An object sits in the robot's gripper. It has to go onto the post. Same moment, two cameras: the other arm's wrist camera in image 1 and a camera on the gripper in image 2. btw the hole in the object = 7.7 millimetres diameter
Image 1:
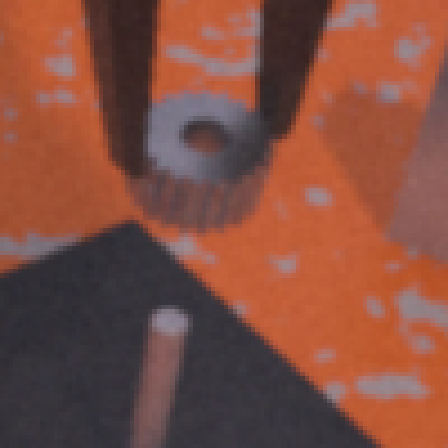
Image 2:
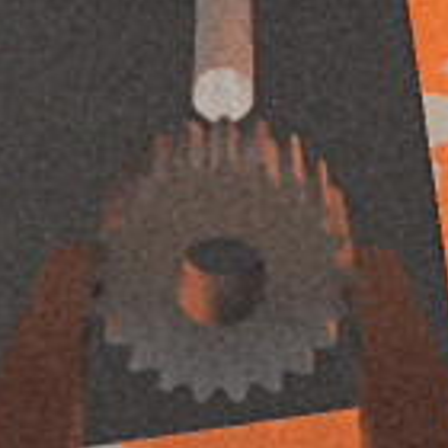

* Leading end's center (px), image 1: (191, 187)
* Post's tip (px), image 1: (169, 319)
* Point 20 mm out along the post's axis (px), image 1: (187, 225)
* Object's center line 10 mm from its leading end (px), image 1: (205, 137)
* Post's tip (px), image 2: (223, 97)
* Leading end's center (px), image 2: (222, 233)
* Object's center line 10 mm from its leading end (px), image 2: (221, 279)
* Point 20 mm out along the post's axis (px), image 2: (222, 188)
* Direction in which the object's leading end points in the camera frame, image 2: [0.00, -0.26, 0.96]
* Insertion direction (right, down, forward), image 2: [0.00, -0.35, 0.94]
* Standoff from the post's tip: 26.9 mm
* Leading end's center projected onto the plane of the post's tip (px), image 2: (223, 105)
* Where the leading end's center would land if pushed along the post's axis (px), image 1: (167, 316)
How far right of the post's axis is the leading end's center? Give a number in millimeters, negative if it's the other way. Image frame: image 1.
-0.5
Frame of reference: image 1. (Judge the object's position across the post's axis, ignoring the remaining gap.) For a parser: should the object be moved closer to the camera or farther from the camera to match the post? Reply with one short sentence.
It should be moved closer to the camera.
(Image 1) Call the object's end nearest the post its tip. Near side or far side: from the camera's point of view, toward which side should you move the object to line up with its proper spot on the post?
Near side
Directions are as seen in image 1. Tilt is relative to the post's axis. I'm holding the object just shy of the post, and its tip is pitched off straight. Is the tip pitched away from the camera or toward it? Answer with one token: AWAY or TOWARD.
AWAY
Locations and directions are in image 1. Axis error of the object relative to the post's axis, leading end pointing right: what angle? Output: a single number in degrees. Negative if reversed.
-3.2
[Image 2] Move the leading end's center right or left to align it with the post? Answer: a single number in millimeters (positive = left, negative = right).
0.0
